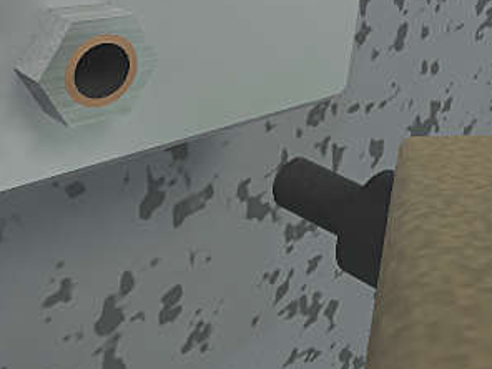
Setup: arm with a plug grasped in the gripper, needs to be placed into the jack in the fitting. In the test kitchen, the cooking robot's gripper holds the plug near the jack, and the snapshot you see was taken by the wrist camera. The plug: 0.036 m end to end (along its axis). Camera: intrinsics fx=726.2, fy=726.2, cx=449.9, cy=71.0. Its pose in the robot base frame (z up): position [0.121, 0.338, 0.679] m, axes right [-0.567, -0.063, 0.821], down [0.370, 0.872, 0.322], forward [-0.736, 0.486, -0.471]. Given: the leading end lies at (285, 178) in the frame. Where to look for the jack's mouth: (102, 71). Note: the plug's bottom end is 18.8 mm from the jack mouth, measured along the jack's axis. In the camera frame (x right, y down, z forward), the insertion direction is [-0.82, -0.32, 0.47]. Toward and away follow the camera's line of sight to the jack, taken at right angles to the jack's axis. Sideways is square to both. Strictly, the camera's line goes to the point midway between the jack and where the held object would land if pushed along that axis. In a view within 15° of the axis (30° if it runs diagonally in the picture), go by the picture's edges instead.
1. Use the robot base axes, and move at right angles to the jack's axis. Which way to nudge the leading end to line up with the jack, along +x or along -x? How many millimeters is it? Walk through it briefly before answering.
Move down in the image ≈ -0.7 mm, along [0.75, 0.66, 0.00]
Move farther from the camera ≈ -11.2 mm, along [-0.66, 0.75, 0.00]
x: -0.7 × 0.75 + -11.2 × -0.66 = 6.9 mm
Answer: 6.9 mm +x
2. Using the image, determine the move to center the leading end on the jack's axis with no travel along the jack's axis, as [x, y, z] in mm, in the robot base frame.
[6.9, -8.9, 0.0]
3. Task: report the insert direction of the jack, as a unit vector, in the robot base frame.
[0.00, 0.00, -1.00]
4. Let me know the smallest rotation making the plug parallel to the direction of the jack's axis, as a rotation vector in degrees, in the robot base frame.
[1, 3, 0]
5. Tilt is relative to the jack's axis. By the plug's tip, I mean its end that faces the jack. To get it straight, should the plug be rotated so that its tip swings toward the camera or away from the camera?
Away from the camera
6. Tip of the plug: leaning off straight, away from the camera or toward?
Toward
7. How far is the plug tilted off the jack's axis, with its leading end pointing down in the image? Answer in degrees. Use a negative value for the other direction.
2
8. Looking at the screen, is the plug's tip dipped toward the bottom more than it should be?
Yes
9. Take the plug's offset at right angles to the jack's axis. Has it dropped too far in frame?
Yes
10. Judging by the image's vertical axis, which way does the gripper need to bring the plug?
Up
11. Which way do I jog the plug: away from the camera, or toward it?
toward
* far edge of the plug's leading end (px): (294, 183)
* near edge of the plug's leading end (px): (276, 173)
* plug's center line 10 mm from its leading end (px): (362, 216)
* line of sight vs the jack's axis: 39°
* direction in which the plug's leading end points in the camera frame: [-0.85, -0.31, 0.42]
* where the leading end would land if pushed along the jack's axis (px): (170, 115)
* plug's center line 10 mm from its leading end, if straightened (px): (358, 218)
